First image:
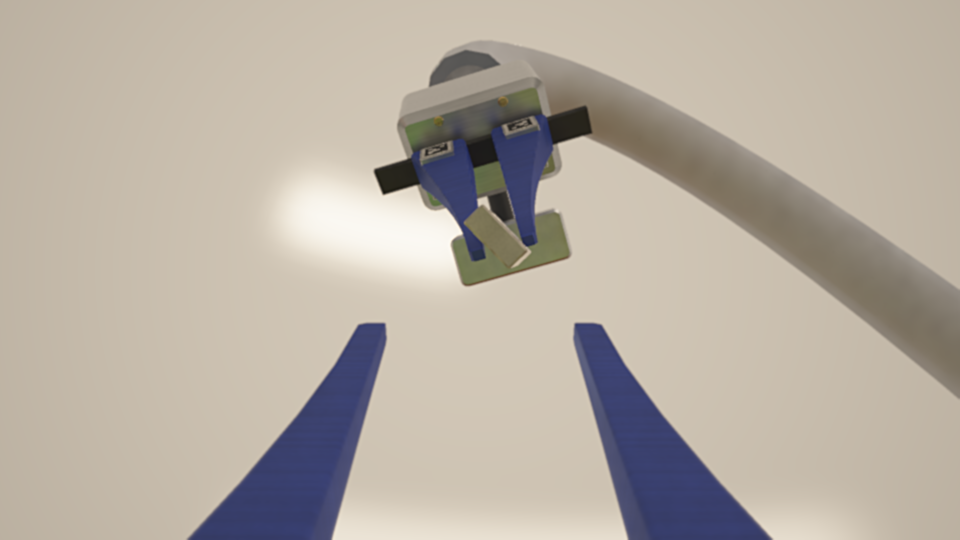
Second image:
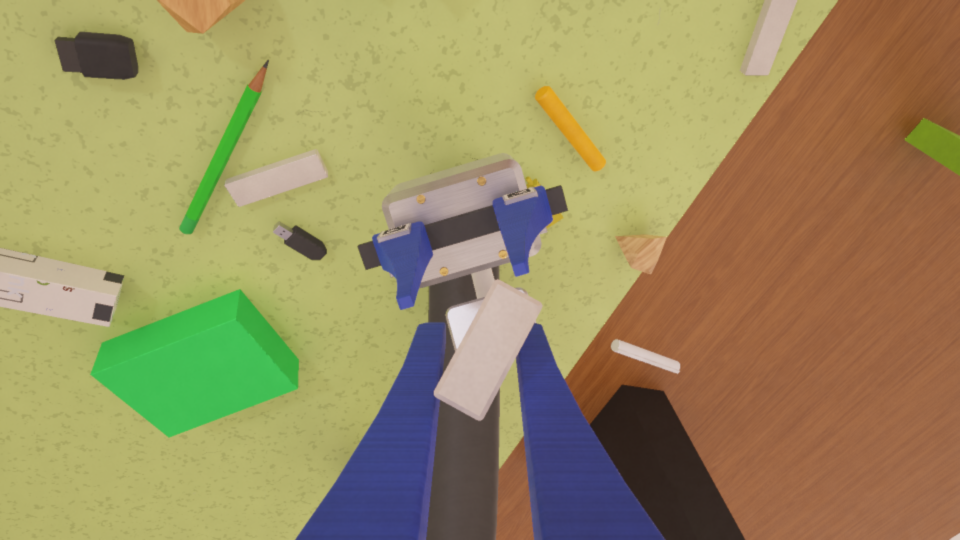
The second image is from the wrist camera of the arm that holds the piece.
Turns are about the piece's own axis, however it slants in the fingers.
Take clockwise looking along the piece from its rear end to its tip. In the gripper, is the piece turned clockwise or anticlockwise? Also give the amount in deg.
clockwise, 29°
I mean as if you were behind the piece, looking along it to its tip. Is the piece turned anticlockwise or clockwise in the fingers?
clockwise
